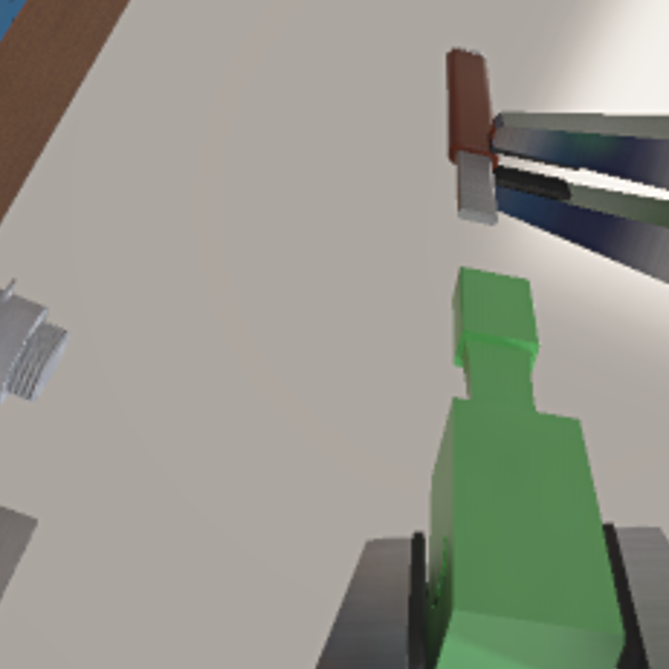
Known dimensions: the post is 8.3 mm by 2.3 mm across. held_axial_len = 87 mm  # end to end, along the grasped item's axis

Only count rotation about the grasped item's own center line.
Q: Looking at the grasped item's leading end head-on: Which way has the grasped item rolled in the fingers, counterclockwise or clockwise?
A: counterclockwise
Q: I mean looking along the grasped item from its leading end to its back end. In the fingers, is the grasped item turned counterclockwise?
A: yes
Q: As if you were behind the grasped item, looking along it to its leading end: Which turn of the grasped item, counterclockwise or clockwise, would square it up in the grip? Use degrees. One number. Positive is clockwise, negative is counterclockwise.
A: -15
